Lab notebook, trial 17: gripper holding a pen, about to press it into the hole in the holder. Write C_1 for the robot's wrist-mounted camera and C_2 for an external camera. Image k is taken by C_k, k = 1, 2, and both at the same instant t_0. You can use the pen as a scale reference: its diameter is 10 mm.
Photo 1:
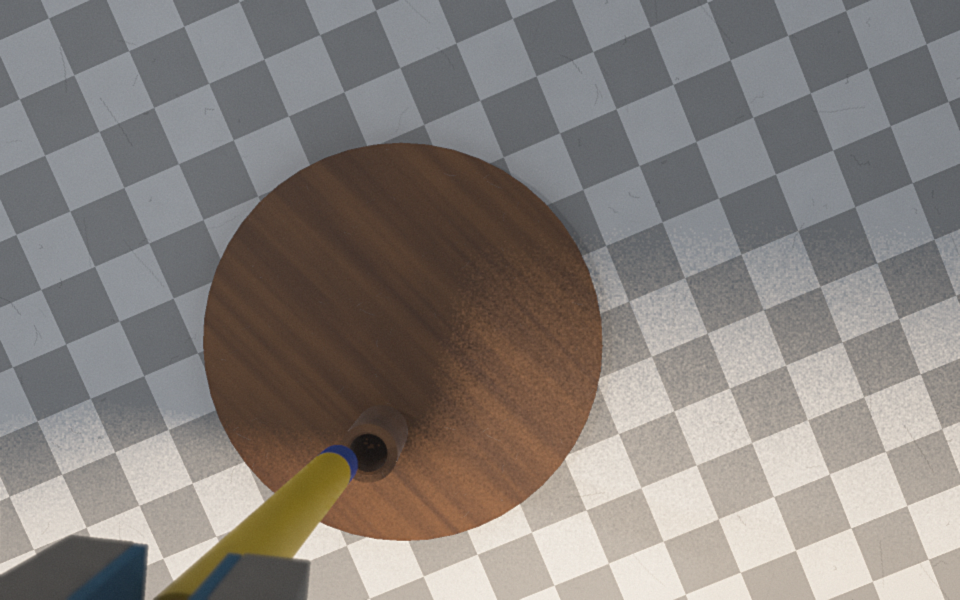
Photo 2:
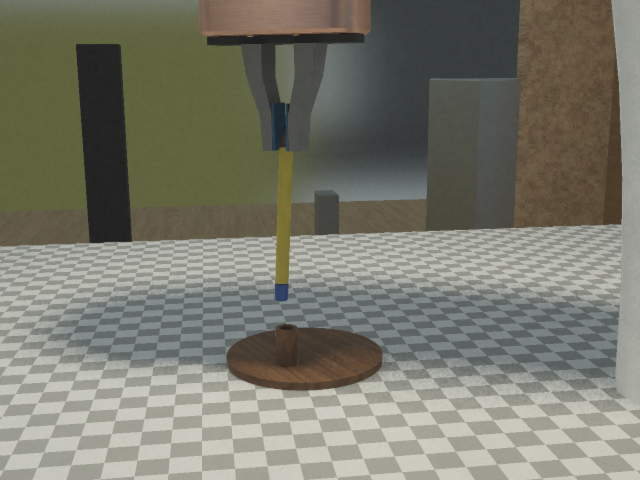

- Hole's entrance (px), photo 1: [367, 453]
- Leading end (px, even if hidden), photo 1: [338, 464]
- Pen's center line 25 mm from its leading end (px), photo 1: [320, 483]
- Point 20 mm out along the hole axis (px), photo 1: [356, 472]
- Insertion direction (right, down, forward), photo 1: [0.02, -0.07, 1.00]
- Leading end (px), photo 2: [281, 300]
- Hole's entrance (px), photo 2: [286, 327]
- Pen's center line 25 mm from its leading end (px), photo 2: [282, 267]
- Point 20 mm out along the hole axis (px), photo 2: [286, 301]
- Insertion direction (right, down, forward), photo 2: [0.01, 0.98, 0.21]
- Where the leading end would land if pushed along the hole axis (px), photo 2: [281, 326]
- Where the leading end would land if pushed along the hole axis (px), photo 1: [351, 445]
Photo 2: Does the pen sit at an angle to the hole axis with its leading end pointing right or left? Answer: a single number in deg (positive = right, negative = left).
-3
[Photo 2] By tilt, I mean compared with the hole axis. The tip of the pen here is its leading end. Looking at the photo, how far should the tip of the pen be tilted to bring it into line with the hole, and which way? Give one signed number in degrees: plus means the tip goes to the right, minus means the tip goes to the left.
3°
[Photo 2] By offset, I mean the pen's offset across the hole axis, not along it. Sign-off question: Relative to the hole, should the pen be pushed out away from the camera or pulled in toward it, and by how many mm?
In toward the camera, 3.4 mm
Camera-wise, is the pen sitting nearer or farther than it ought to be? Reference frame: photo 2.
farther
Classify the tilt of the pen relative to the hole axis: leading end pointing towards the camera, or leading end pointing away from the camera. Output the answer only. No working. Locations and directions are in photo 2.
Towards
